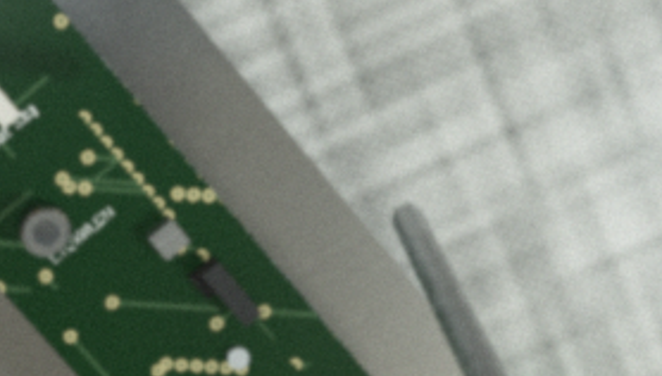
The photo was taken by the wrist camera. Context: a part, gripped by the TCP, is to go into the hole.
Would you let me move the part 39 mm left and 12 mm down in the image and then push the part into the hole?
Not yet. Swing the part's tail end 6 degrees right and 6 degrees up in the image, pivoting on its tip. Turn it 15 degrees counterclockwise, as seen from its tail end. Then make that move, and slide it straight in.
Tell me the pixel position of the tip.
(406, 216)
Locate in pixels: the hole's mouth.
(46, 233)
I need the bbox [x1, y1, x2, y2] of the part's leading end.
[391, 202, 421, 230]
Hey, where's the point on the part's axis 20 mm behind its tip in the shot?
(436, 276)
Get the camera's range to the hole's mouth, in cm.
25.5 cm
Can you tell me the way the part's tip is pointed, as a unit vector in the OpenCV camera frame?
[0.10, -0.39, 0.92]
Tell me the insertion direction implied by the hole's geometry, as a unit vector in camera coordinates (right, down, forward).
[0.00, -0.30, 0.96]
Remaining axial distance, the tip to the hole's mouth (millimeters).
Hard to tell when looking along the axis: probably 17 to 44 mm. A look from the side would settle it.
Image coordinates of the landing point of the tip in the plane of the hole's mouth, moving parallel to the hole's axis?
(327, 150)
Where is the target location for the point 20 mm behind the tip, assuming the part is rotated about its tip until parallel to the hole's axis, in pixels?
(457, 259)
